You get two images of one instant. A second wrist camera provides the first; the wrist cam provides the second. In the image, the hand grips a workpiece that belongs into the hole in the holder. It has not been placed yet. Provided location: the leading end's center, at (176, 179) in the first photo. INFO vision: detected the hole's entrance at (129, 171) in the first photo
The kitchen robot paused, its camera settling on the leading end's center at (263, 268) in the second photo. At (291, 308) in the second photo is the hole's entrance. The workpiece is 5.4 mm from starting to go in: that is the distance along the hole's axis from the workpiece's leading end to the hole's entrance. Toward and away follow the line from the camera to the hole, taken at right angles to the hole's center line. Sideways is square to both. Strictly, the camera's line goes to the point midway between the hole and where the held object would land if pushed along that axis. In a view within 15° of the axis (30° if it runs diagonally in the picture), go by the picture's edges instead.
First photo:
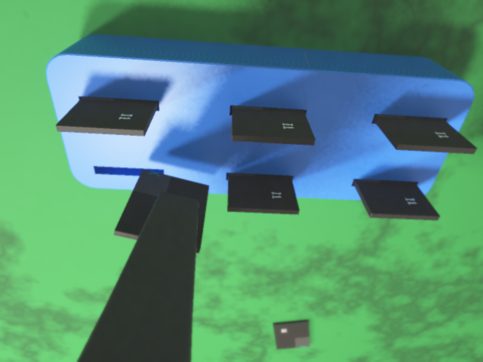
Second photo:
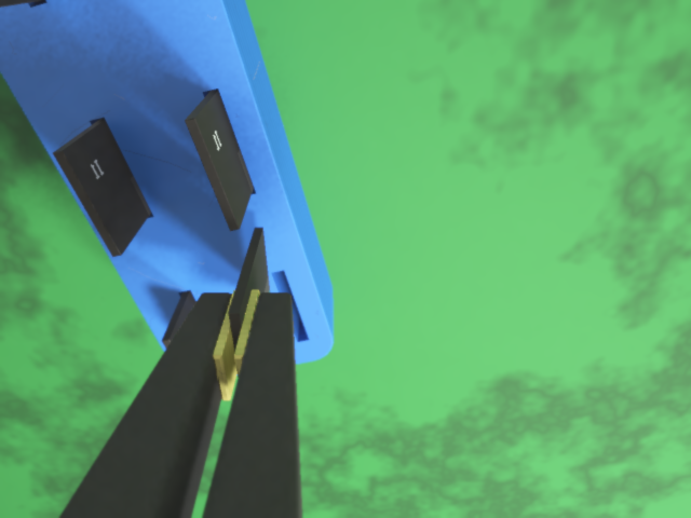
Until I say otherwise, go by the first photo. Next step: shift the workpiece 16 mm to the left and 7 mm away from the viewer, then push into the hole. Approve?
No. Turn the workpiece 13° anticlockwise, as seen from its back end. Then make that move, and guide it straight in.
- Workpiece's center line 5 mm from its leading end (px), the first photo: (173, 187)
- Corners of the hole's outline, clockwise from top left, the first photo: (93, 165), (163, 169), (164, 177), (95, 174)
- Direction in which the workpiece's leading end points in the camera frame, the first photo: [0.00, -0.56, 0.83]
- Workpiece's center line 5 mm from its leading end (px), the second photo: (260, 279)
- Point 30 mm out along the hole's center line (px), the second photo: (281, 388)
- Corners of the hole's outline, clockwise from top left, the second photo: (271, 272), (284, 270), (309, 340), (297, 342)
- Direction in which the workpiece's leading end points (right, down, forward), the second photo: [0.00, -0.56, 0.83]
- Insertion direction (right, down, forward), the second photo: [-0.02, -0.53, 0.85]
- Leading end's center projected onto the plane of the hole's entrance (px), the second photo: (266, 256)
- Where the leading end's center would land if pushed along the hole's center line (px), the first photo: (178, 170)
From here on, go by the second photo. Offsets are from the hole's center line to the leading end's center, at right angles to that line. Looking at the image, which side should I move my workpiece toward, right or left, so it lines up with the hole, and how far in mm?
Right, 9 mm
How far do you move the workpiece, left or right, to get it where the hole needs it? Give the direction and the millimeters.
9 mm right
